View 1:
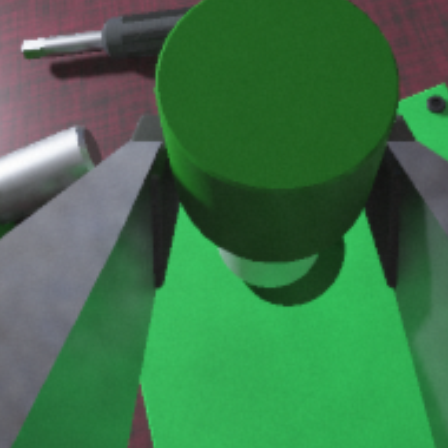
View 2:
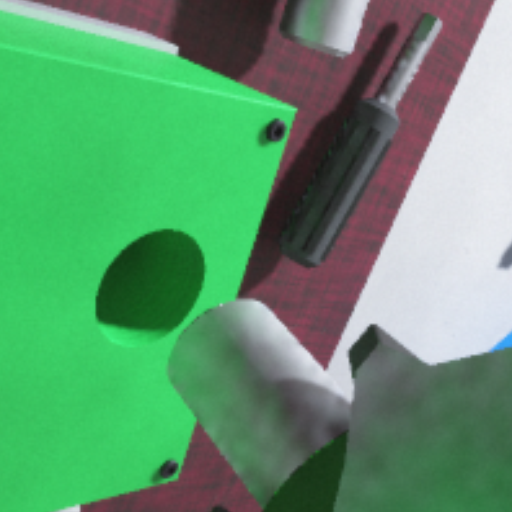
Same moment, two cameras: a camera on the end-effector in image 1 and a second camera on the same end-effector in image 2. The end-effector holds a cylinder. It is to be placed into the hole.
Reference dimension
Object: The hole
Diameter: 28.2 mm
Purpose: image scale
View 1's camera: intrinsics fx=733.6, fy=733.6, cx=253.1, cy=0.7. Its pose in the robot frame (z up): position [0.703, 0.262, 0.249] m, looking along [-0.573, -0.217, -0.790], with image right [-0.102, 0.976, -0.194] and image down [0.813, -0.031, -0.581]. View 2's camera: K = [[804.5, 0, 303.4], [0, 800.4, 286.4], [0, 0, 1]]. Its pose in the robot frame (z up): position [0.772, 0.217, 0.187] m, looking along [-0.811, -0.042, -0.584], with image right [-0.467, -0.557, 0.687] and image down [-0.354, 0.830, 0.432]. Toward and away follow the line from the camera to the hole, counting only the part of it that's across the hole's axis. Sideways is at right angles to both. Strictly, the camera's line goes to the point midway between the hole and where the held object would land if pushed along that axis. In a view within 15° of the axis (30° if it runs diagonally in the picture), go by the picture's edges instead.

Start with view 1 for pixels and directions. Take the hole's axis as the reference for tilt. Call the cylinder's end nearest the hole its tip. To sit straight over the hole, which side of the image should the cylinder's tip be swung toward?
Right

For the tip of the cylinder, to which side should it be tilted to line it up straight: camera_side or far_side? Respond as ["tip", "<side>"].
["tip", "camera_side"]

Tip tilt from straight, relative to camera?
5° away from the camera.

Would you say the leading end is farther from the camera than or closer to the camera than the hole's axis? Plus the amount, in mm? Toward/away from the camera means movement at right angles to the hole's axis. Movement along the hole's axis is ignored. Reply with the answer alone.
Closer, 5.1 mm

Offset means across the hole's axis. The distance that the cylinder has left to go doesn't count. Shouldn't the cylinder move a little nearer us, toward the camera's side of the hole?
No

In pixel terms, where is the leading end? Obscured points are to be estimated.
[268, 235]

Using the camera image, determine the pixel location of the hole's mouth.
[289, 247]

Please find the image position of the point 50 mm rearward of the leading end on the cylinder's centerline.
[274, 136]

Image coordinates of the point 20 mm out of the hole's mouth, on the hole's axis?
[275, 220]

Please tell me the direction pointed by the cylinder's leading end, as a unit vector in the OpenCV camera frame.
[0.00, 0.58, 0.81]

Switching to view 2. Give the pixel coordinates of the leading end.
[216, 341]

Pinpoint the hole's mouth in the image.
[153, 289]

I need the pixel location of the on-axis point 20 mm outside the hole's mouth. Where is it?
[210, 332]

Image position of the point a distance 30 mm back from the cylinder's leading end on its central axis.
[306, 452]

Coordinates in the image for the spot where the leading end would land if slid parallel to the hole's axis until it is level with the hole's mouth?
[135, 280]

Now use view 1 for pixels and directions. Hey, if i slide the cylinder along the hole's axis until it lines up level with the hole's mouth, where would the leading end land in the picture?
[288, 271]

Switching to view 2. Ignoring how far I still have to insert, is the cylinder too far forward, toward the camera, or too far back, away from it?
It's too far forward.
